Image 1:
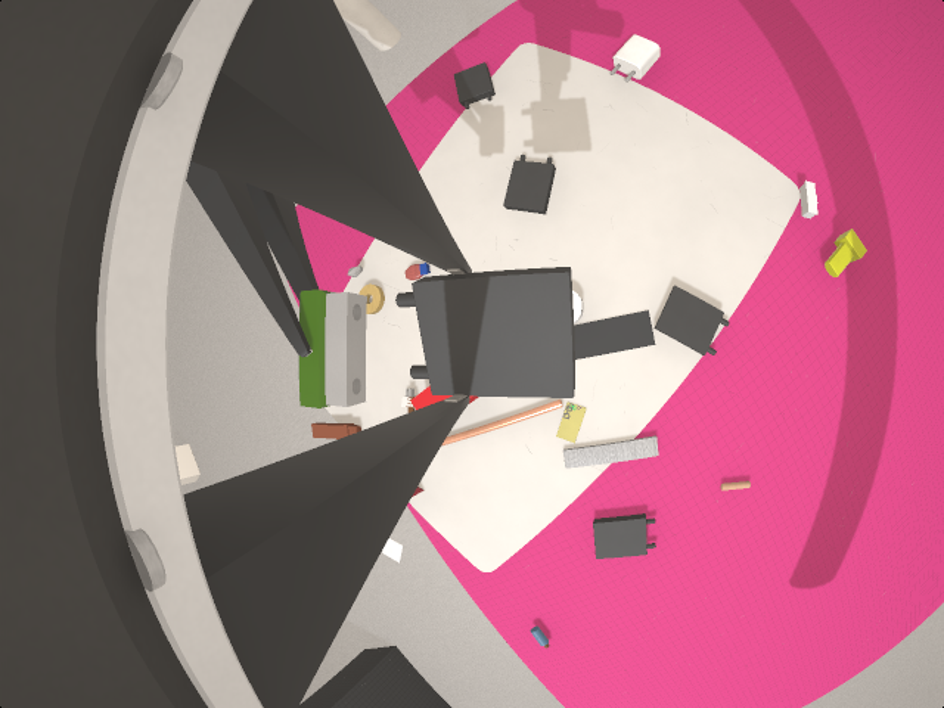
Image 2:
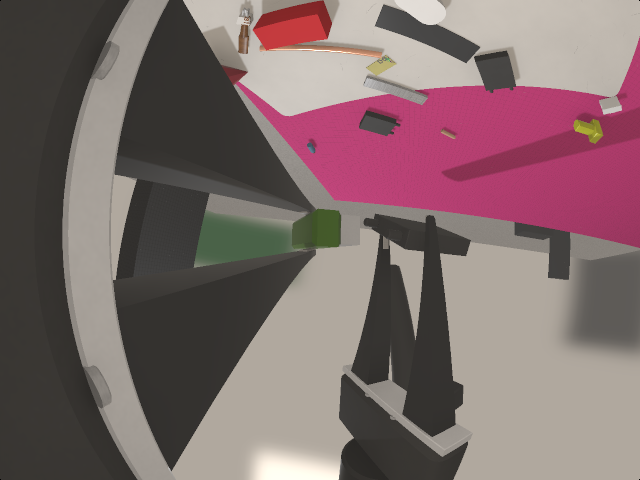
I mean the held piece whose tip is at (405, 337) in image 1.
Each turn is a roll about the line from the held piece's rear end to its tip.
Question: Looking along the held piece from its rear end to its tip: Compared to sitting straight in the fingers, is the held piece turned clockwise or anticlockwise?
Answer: anticlockwise

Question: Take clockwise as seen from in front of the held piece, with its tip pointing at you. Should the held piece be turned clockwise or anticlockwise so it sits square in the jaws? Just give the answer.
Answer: anticlockwise

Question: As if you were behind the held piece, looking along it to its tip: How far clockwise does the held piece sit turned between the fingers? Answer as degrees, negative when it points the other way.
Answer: -21

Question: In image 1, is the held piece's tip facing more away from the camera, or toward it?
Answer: away
